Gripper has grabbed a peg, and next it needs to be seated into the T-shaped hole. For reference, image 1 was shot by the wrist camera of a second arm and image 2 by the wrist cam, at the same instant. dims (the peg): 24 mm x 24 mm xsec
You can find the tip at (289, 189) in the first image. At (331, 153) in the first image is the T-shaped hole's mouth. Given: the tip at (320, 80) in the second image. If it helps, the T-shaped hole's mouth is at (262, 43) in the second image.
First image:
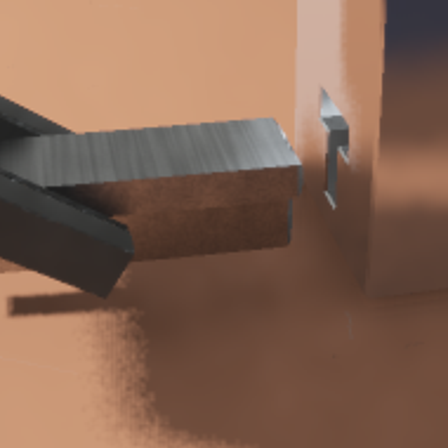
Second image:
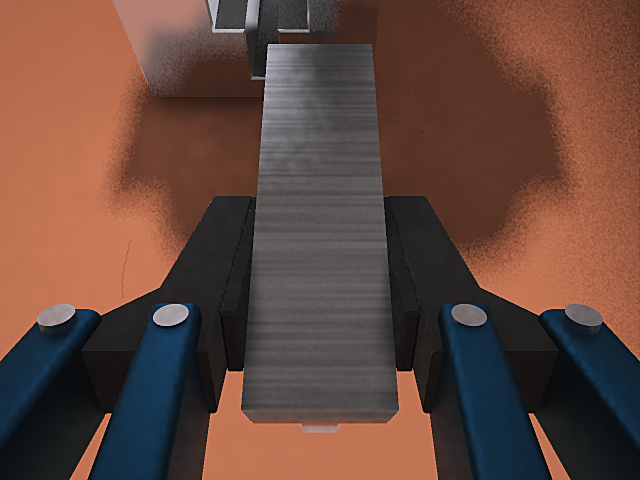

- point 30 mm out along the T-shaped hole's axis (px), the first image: (204, 164)
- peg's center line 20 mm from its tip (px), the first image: (198, 197)
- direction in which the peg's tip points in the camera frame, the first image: [0.99, -0.08, 0.12]
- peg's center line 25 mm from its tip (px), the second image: (320, 159)
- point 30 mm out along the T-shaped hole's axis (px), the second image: (255, 129)
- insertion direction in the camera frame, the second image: [0.00, -0.89, 0.46]
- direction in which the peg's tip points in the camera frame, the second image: [0.00, -0.89, 0.46]
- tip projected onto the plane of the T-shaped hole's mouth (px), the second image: (320, 42)
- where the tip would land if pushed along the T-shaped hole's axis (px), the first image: (350, 183)
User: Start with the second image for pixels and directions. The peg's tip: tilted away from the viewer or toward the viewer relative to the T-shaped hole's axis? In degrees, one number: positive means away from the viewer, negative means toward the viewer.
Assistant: 0
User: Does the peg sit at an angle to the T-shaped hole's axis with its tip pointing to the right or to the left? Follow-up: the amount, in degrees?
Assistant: 0 deg
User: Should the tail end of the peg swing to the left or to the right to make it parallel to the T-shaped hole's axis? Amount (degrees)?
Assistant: 0 deg
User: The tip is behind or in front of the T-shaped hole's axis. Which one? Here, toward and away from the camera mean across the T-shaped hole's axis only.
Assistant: in front
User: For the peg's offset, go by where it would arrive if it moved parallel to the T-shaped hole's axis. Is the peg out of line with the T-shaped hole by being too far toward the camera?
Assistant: Yes
